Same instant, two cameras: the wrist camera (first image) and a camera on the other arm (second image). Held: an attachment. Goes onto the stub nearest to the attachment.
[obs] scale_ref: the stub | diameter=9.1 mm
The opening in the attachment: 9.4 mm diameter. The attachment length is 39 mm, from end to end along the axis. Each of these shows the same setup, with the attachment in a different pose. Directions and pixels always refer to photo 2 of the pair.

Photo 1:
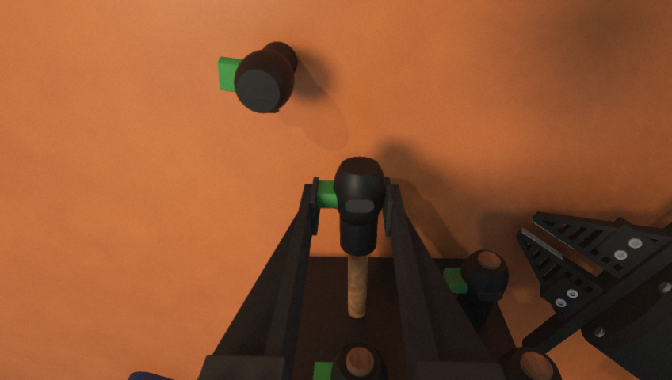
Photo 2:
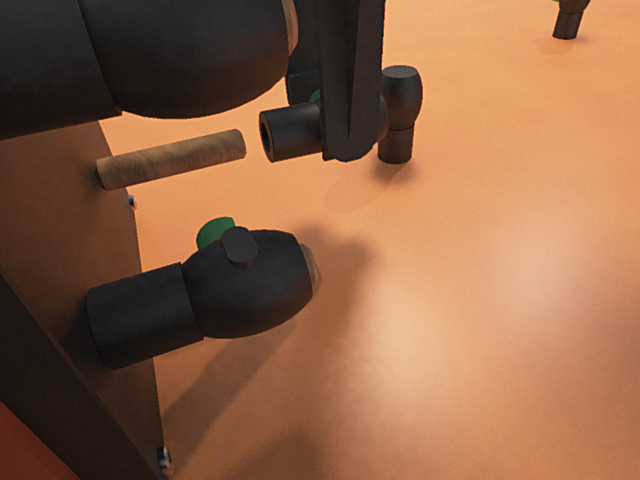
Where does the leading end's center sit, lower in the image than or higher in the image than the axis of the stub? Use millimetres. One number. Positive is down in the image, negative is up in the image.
0
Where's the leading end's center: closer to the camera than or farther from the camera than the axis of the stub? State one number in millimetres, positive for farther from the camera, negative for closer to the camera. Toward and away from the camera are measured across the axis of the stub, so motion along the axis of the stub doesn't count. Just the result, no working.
0
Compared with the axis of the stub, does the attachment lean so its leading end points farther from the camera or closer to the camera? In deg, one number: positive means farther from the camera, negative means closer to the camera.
-1
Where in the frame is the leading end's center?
(265,137)
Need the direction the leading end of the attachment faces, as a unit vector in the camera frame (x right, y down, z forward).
[-0.93, 0.25, -0.27]

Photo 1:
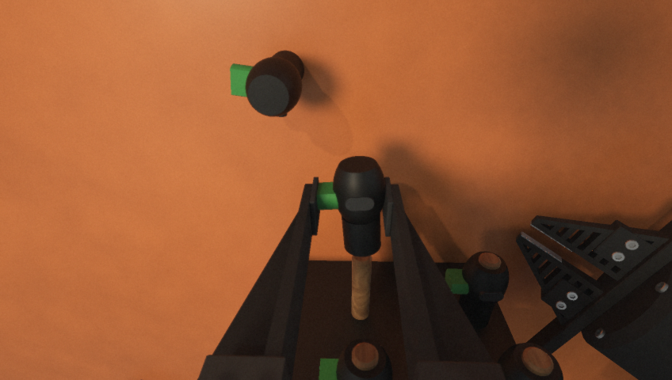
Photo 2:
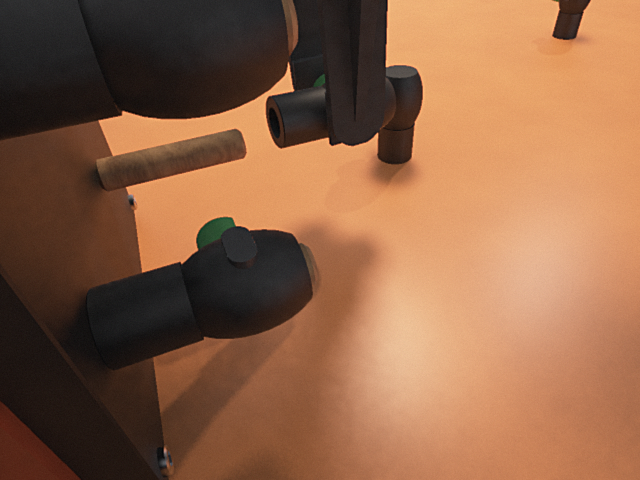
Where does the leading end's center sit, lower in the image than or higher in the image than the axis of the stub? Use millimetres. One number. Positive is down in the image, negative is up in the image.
-4
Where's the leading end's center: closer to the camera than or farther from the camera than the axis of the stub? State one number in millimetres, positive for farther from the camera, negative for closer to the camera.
-2
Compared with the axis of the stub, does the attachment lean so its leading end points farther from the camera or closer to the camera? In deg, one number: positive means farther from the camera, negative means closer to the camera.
-5
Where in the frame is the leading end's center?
(274,123)
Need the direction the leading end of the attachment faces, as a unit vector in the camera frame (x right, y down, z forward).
[-0.90, 0.29, -0.33]

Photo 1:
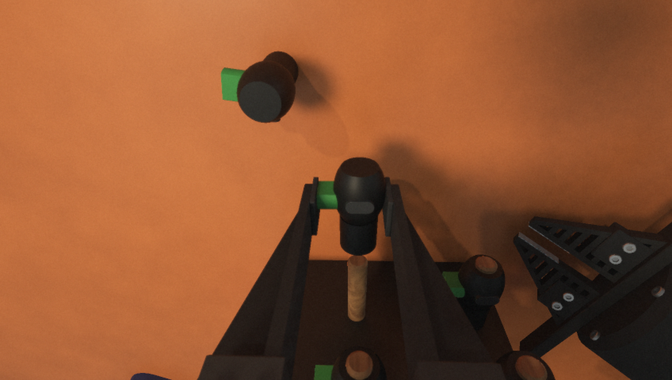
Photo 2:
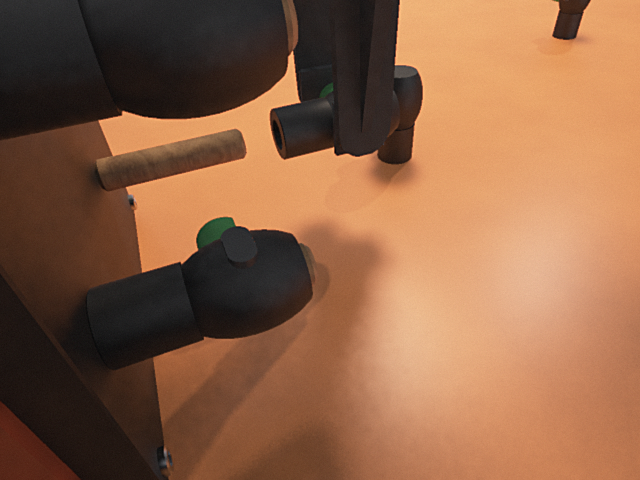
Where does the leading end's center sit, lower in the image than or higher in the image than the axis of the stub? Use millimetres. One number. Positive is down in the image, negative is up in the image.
0
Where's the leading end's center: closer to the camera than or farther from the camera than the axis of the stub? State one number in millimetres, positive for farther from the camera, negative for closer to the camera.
0
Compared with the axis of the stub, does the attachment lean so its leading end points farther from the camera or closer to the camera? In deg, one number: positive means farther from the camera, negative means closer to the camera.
0
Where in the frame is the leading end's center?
(277,134)
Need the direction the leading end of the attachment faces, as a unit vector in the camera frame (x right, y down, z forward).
[-0.93, 0.28, -0.25]

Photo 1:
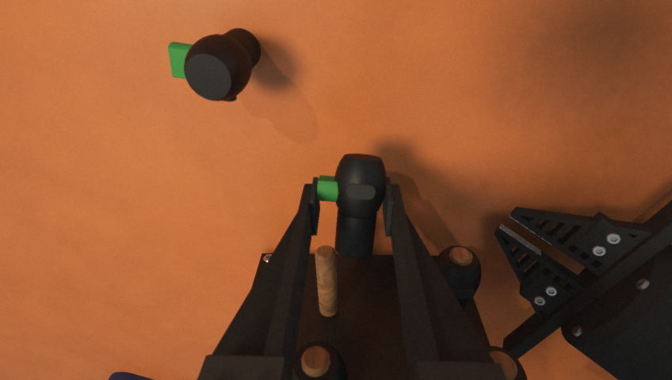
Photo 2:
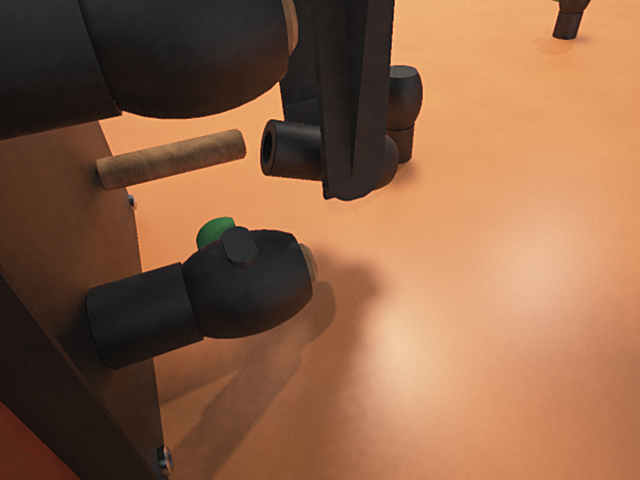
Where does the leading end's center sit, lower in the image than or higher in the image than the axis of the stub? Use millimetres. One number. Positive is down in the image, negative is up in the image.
3
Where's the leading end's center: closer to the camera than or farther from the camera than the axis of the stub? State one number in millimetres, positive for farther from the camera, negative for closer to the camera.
-12
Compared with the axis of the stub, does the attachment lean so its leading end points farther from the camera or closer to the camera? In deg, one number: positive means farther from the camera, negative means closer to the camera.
-5
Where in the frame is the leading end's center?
(267,147)
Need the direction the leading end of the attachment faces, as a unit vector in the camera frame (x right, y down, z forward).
[-0.92, -0.04, -0.40]

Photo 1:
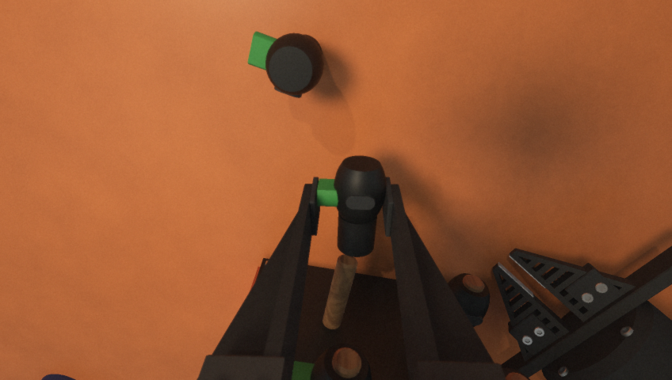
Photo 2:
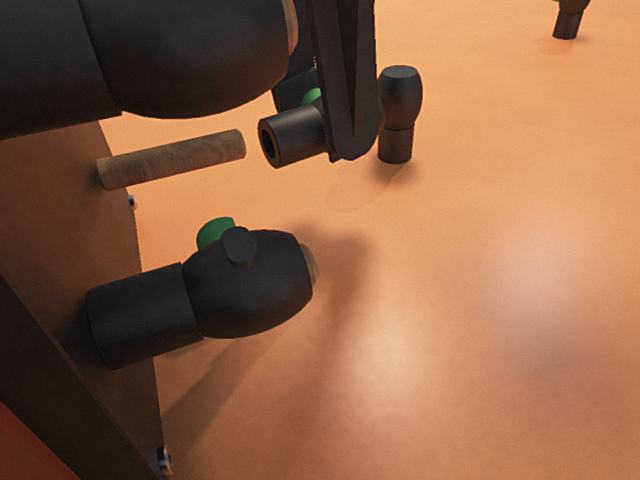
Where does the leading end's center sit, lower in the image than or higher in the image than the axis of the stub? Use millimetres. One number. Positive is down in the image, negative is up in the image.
2
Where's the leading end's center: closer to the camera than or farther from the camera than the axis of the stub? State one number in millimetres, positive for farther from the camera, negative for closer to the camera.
-1
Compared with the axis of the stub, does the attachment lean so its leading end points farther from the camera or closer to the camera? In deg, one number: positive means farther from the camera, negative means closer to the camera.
-8
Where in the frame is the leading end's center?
(268,144)
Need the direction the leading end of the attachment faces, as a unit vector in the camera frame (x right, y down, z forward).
[-0.86, 0.37, -0.35]

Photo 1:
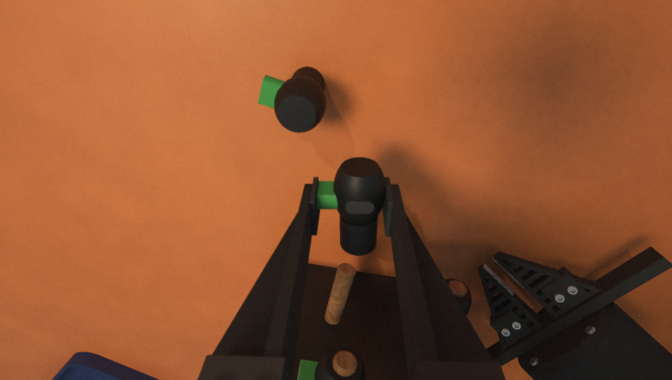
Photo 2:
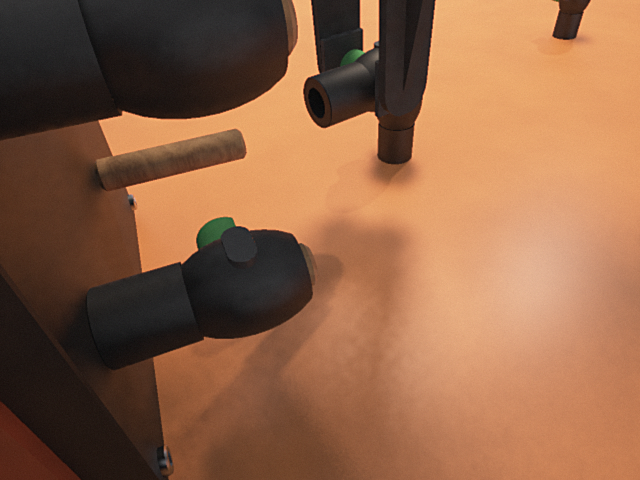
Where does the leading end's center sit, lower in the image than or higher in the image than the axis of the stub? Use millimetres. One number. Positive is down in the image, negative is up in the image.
-6
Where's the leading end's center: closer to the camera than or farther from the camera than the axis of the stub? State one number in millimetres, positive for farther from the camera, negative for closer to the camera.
-3
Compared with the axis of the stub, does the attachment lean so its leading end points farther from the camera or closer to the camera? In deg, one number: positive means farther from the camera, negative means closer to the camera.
-10
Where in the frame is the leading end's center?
(316,103)
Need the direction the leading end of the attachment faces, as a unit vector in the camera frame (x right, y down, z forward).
[-0.83, 0.41, -0.37]
